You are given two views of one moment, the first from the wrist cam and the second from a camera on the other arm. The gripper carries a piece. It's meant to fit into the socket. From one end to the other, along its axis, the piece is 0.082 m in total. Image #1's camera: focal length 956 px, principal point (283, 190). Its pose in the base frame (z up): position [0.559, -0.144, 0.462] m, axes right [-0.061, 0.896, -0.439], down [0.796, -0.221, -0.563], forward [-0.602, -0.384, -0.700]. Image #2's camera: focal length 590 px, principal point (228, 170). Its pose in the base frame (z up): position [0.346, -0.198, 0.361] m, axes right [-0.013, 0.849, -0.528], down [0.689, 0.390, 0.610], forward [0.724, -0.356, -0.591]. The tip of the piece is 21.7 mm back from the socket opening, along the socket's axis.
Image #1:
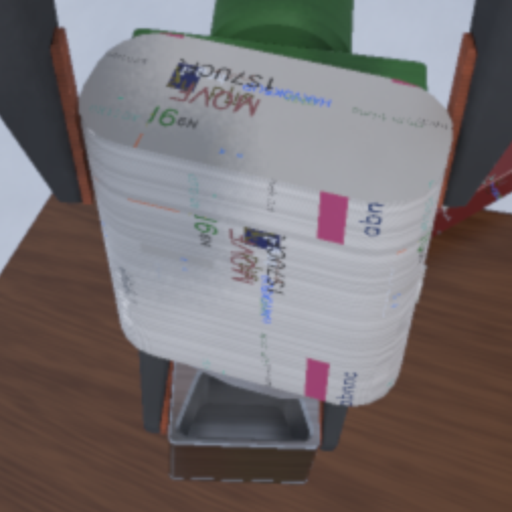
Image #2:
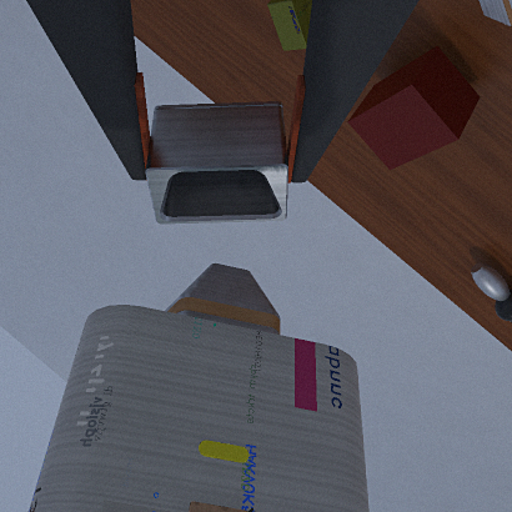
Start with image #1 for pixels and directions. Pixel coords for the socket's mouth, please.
(245, 401)
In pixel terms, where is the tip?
(261, 377)
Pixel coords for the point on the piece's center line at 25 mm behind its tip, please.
(262, 314)
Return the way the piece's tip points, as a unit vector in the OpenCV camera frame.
[-0.02, 0.65, 0.76]
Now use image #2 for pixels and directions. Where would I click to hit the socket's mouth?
(218, 196)
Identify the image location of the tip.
(227, 275)
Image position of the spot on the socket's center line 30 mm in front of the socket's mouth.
(216, 297)
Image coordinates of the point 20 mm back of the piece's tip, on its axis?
(220, 351)
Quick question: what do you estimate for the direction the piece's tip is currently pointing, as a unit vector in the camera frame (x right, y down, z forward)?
[0.08, -0.68, 0.73]
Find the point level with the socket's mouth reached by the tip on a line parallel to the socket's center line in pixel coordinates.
(228, 206)
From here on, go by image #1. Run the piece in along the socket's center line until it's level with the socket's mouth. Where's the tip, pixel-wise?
(254, 417)
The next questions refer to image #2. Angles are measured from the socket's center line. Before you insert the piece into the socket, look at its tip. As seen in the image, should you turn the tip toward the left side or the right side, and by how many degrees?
The left side, 5 degrees
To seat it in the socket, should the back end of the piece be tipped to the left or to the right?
right
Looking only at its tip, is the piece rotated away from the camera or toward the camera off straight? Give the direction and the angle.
Away from the camera, 3°
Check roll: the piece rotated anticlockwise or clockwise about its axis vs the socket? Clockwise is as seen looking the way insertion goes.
clockwise
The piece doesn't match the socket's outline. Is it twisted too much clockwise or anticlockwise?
clockwise
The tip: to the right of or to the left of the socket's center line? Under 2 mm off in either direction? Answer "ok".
right
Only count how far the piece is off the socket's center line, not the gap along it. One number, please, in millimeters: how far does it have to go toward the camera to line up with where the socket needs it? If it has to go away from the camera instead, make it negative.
+3.8 mm
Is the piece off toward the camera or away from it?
away
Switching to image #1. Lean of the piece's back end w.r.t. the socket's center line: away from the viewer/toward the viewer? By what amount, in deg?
3° away
